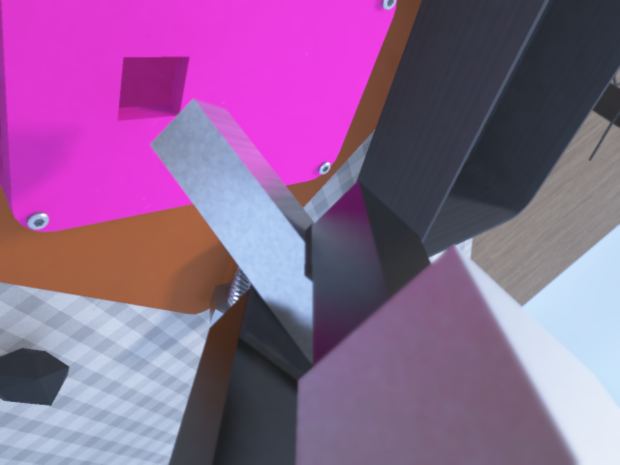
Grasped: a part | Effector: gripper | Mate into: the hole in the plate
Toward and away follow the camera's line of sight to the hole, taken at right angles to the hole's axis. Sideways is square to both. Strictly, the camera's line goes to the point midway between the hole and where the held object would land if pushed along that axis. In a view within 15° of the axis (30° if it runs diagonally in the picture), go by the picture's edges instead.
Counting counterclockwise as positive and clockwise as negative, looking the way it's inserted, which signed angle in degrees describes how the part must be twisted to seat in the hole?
29°
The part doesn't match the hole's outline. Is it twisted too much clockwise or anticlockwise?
clockwise
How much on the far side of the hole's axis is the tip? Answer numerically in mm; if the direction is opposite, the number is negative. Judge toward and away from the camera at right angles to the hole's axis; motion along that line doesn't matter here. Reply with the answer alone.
0.5
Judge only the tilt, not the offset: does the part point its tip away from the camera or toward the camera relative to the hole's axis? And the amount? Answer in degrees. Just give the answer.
toward, 20°
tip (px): (189, 126)
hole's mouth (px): (153, 88)
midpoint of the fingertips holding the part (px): (310, 279)
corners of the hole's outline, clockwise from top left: (123, 57), (189, 56), (179, 115), (117, 121)
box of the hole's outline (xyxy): [117, 56, 189, 121]
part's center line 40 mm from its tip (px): (295, 265)
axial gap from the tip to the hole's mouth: 16.6 mm
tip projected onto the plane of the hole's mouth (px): (156, 88)
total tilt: 20°
